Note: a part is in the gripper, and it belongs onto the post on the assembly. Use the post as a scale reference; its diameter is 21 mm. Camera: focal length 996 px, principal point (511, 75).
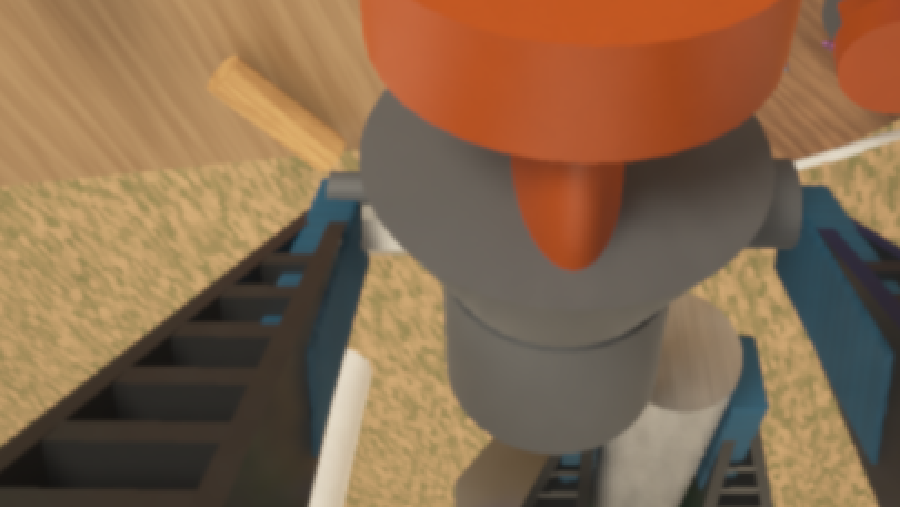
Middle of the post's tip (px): (677, 348)
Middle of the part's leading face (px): (551, 358)
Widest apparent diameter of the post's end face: 134 px
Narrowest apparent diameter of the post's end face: 117 px
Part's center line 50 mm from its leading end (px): (567, 117)
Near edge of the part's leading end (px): (523, 451)
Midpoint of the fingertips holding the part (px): (573, 224)
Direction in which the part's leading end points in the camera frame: [-0.02, 0.78, 0.62]
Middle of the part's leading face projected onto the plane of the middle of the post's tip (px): (550, 367)

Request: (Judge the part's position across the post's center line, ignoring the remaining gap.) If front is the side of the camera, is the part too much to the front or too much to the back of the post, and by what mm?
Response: Too much to the front, 9 mm.

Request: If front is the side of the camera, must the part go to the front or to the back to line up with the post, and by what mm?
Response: To the back, 9 mm.

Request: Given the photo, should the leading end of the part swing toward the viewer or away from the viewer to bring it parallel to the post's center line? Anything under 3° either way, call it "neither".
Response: Away

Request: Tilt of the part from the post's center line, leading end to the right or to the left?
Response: Right

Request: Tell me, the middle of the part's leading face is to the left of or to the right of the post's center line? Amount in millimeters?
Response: Left, 19 mm

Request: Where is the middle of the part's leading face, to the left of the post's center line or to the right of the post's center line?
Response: Left
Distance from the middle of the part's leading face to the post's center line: 21 mm
